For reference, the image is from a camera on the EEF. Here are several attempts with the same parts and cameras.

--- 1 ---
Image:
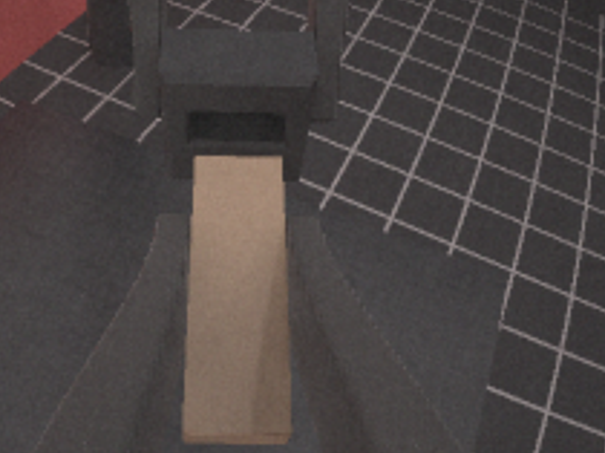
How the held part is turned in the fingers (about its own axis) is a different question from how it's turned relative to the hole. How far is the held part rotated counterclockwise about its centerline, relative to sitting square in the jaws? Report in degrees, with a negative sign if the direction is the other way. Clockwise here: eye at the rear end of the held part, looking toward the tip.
0

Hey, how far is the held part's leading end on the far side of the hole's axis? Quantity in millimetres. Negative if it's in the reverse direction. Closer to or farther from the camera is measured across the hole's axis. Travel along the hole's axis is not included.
0
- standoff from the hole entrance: 10 mm

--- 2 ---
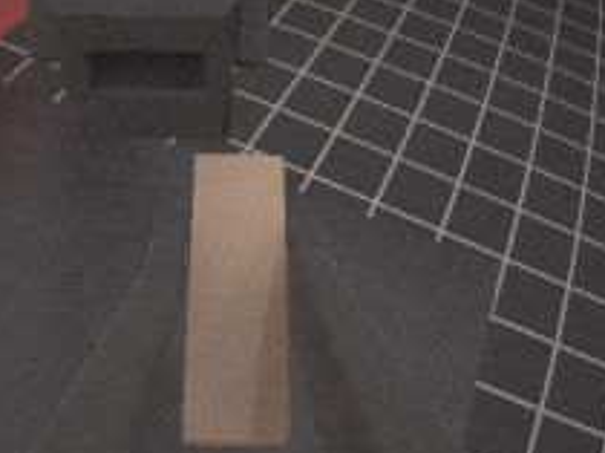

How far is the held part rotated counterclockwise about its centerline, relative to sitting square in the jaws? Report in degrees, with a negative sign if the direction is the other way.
0

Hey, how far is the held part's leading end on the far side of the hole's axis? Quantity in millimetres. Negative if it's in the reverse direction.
+25
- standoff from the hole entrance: 2 mm

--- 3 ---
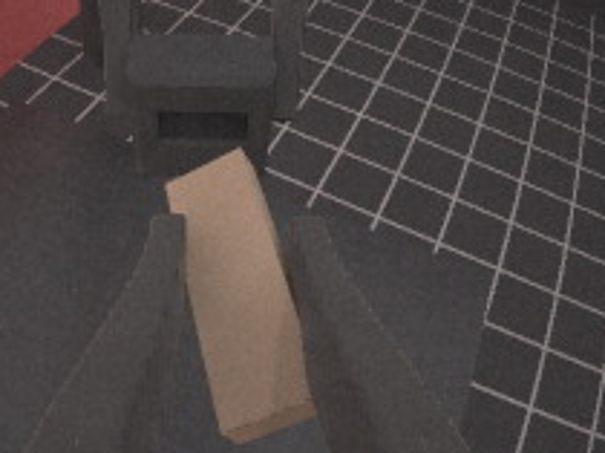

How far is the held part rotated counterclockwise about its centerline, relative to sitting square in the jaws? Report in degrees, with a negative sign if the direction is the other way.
+27

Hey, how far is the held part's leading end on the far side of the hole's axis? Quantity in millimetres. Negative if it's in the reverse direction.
-4
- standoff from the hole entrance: 17 mm

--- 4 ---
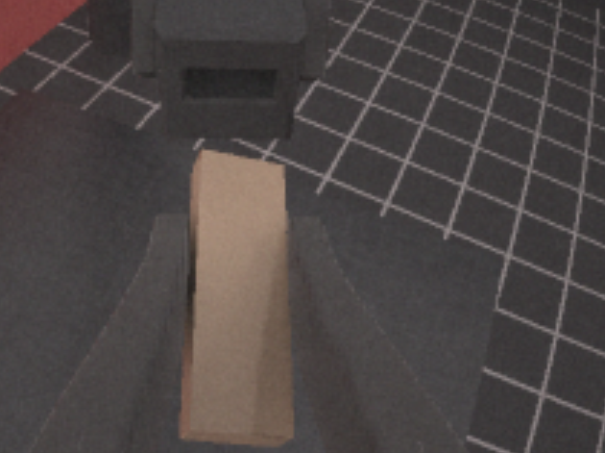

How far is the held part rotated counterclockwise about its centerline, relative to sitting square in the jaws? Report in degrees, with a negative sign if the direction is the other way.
-15

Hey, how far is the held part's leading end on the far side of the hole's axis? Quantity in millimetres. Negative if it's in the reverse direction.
+2
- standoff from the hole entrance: 23 mm

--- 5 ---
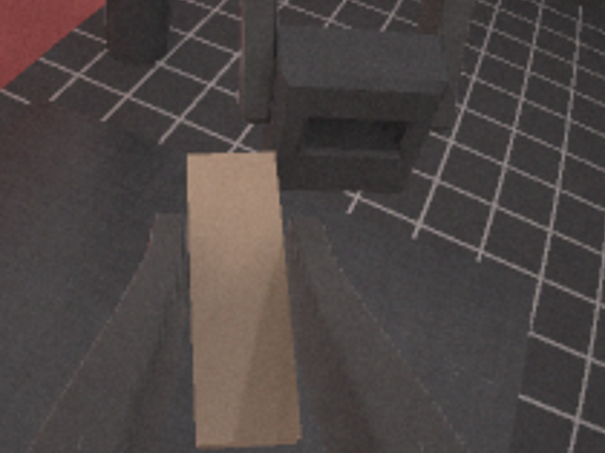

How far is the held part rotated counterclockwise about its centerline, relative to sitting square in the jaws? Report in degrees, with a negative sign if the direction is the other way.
0

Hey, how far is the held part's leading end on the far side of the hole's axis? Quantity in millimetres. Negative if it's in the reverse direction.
+4
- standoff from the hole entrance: 1 mm

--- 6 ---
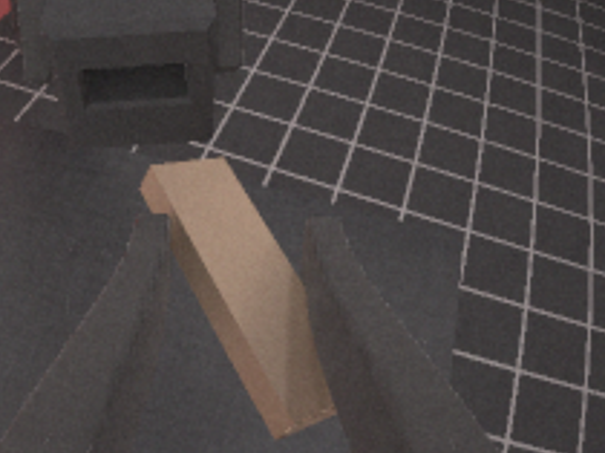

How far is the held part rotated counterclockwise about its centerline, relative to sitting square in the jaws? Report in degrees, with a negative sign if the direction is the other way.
-24

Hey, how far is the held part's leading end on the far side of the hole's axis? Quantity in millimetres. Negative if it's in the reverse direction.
+15
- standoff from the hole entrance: 12 mm

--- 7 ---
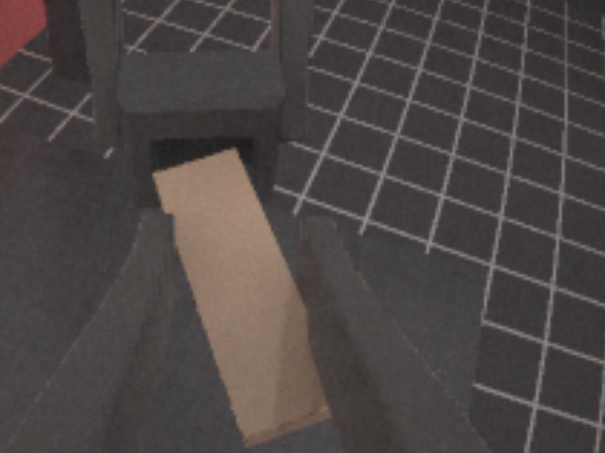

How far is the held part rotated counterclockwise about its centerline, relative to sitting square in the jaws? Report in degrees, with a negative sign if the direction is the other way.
+7

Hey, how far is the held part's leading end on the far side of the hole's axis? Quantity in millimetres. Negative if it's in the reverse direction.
+2
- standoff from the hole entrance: 3 mm

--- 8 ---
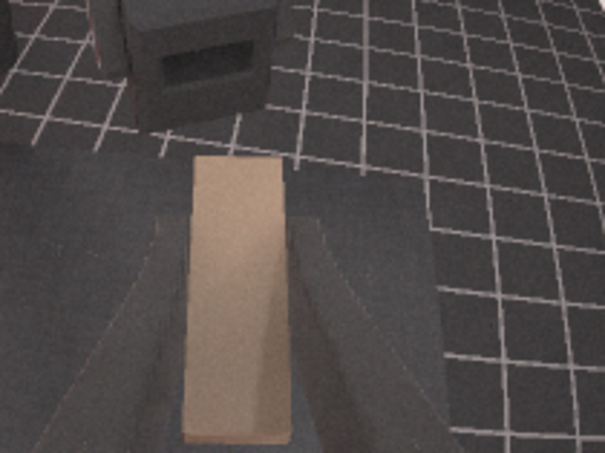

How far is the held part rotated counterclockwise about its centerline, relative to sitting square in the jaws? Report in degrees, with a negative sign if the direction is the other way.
0

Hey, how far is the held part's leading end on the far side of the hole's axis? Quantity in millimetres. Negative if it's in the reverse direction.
+8
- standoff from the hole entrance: 24 mm
